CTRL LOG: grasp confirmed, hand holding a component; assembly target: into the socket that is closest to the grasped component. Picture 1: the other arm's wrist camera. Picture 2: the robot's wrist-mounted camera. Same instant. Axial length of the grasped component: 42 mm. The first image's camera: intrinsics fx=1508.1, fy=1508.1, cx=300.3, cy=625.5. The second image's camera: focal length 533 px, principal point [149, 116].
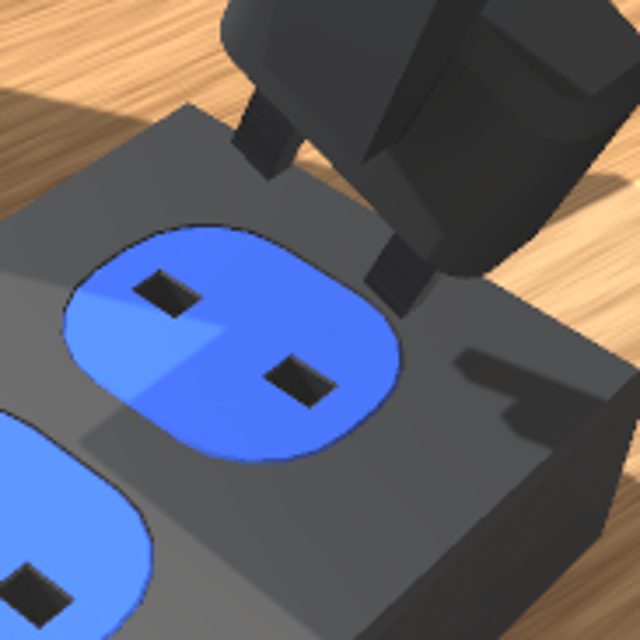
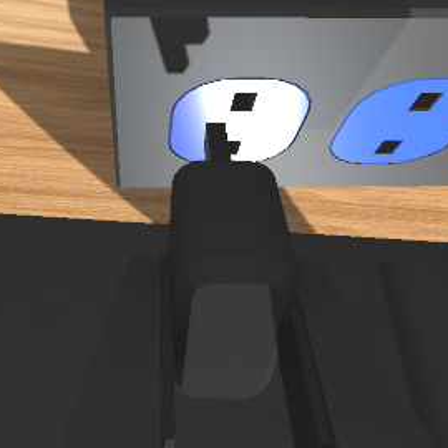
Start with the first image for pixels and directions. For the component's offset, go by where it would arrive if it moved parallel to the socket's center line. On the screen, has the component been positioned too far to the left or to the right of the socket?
It has been positioned too far to the right.

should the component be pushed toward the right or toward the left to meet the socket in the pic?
toward the left

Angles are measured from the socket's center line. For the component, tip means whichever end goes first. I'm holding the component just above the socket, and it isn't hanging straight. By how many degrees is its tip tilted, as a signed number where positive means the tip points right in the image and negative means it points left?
-17.3°

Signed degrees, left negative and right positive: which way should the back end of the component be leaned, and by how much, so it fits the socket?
-17.3°

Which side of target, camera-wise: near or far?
Far.

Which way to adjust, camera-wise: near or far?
Near.

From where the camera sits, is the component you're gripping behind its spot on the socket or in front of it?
Behind

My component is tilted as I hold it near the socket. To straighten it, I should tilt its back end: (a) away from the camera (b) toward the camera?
a
